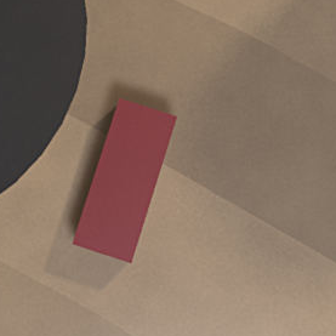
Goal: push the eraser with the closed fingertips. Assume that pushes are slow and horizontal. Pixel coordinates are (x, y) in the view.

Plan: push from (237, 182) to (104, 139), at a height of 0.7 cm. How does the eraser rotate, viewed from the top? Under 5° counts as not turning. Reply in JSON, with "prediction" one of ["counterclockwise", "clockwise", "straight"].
{"prediction": "counterclockwise"}
